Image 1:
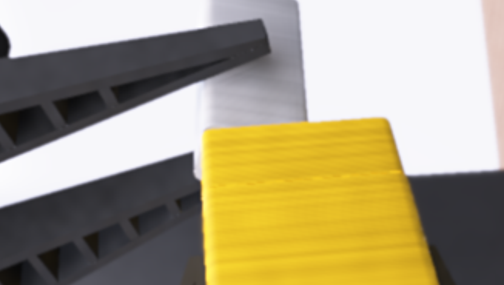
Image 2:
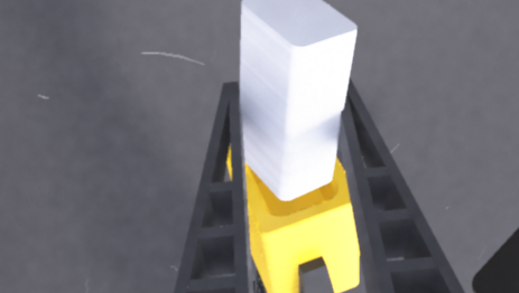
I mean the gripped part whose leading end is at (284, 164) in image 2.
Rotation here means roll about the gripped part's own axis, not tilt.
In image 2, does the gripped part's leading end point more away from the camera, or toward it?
away

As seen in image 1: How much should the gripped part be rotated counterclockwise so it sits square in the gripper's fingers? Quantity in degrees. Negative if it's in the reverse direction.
30
